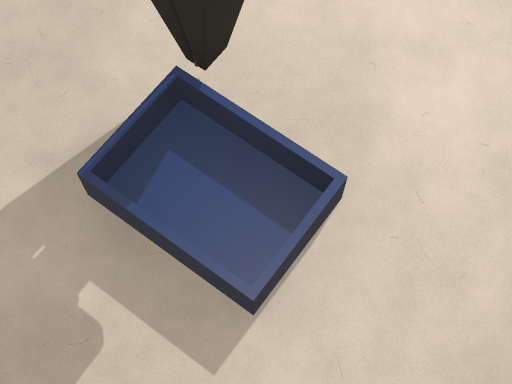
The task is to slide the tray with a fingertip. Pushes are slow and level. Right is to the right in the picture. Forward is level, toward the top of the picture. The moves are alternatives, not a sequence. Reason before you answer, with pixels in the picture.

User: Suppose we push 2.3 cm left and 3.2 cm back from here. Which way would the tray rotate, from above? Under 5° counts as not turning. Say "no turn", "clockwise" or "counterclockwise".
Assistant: Center of mass: (213, 189)
Path: (206, 54) to (152, 113)
Looking along the push, its line passes 4.3 cm right of the center of mass.
Pushing on the right turns it counterclockwise.
Answer: counterclockwise

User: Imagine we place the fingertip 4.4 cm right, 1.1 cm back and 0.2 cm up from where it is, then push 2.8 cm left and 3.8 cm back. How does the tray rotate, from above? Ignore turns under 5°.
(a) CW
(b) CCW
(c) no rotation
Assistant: Center of mass: (213, 189)
Path: (302, 72) to (239, 147)
Looking along the push, its line passes 0.1 cm right of the center of mass.
That leaves almost no lever to turn it.
Answer: c

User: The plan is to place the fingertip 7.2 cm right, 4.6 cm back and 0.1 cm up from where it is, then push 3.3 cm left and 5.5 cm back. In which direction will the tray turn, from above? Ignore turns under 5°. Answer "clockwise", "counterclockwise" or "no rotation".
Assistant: Center of mass: (213, 189)
Path: (368, 141) to (295, 261)
Looking along the push, its line passes 4.7 cm left of the center of mass.
Pushing on the left turns it clockwise.
Answer: clockwise

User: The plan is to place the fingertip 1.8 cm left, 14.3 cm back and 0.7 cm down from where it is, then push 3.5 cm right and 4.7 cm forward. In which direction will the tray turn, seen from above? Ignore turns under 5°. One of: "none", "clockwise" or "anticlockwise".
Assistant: Center of mass: (213, 189)
Path: (151, 367) to (240, 255)
Looking along the push, its line passes 2.7 cm right of the center of mass.
Pushing on the right turns it counterclockwise.
Answer: anticlockwise

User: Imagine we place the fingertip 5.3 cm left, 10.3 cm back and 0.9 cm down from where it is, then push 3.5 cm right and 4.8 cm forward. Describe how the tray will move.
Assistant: Center of mass: (213, 189)
Path: (74, 272) to (165, 168)
Looking along the push, its line passes 2.5 cm left of the center of mass.
Pushing on the left turns it clockwise.
Answer: It slides, and turns clockwise by about 30° (seen from above).

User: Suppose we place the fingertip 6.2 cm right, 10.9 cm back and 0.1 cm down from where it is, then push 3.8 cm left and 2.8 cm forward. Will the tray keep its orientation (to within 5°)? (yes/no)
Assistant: Center of mass: (213, 189)
Path: (352, 280) to (258, 216)
The line of the push goes through the center of mass.
That leaves almost no lever to turn it.
Answer: yes

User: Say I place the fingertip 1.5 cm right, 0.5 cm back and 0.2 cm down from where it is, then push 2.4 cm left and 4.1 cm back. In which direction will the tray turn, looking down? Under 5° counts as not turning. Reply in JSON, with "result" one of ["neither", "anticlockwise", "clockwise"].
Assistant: Center of mass: (213, 189)
Path: (238, 66) to (184, 145)
Looking along the push, its line passes 2.2 cm right of the center of mass.
Pushing on the right turns it counterclockwise.
Answer: {"result": "anticlockwise"}

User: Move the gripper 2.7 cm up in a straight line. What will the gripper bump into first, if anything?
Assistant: Path of the gripper's tip: (206, 54) to (203, 18)
Height above the table: 1.3 cm to 3.9 cm
Nothing is in the way.
Answer: Nothing
